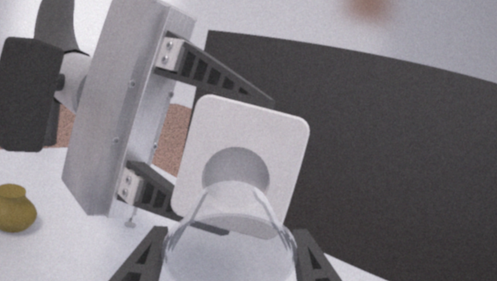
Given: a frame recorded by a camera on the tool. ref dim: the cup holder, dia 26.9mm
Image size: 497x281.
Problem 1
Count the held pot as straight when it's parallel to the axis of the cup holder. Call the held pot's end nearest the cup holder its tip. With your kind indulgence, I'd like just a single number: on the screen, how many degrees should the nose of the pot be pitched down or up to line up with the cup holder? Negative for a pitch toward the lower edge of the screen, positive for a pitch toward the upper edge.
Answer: -24.7°

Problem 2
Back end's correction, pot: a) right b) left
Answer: b

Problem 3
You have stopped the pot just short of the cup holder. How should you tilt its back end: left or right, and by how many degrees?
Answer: Left, 2.6°

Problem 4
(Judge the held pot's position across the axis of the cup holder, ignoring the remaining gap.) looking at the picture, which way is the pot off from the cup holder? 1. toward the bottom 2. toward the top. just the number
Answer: 1
